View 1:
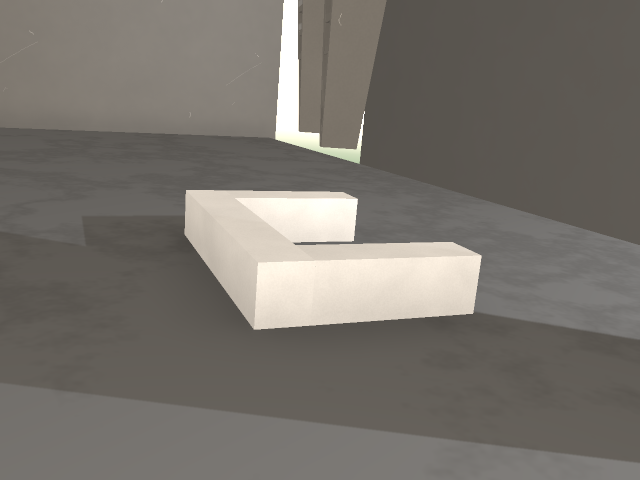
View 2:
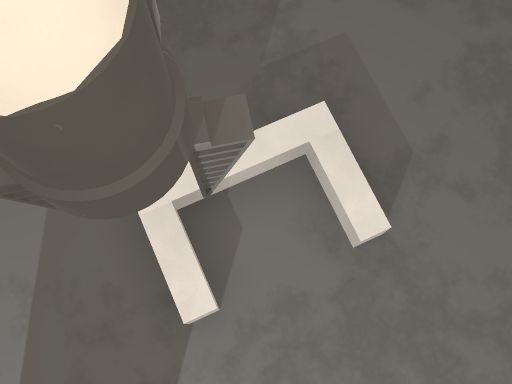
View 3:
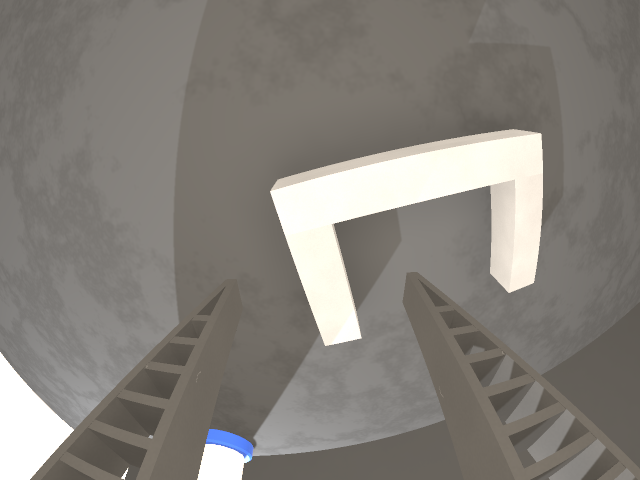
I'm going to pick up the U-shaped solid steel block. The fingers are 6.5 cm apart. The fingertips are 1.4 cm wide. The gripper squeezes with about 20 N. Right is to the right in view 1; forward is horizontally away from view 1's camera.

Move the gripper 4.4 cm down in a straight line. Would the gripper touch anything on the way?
No
